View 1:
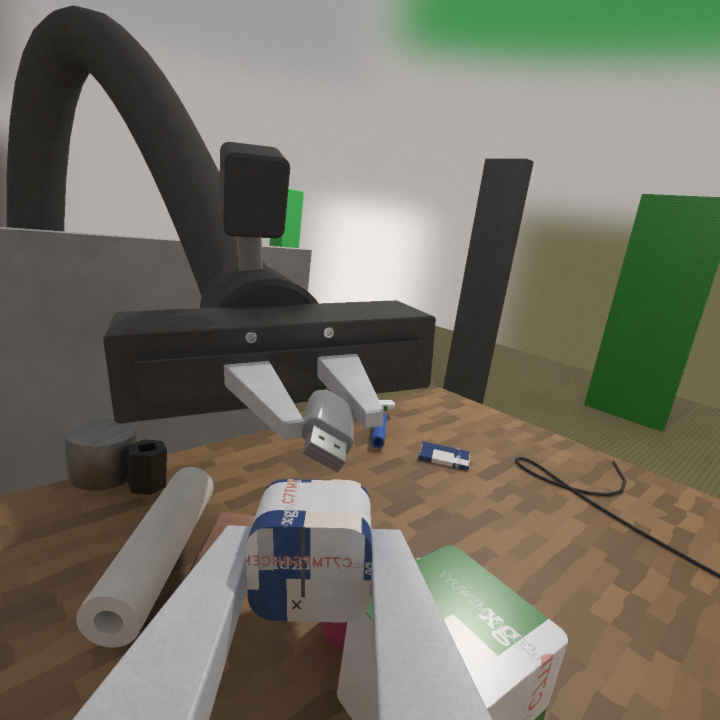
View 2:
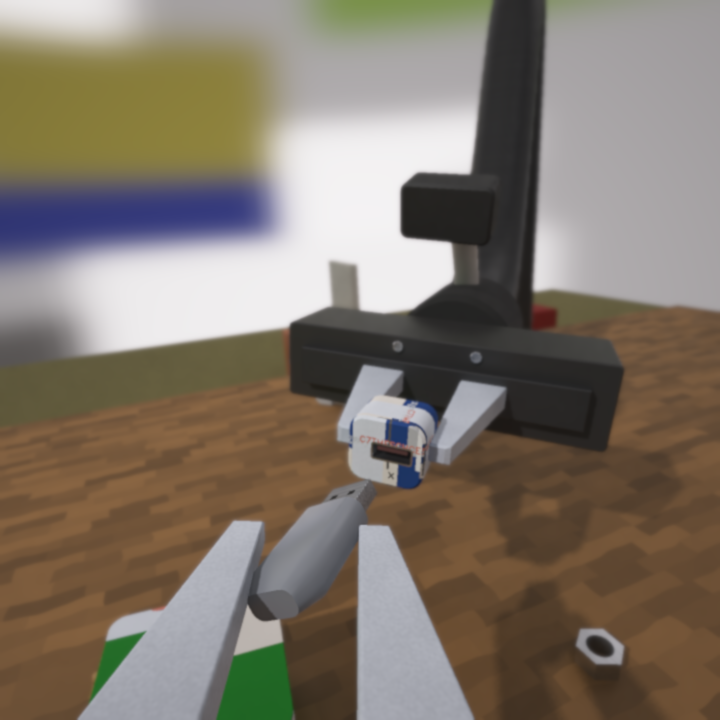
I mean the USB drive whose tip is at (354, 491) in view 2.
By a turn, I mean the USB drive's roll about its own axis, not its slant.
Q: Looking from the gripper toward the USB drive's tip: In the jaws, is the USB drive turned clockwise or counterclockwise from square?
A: counterclockwise
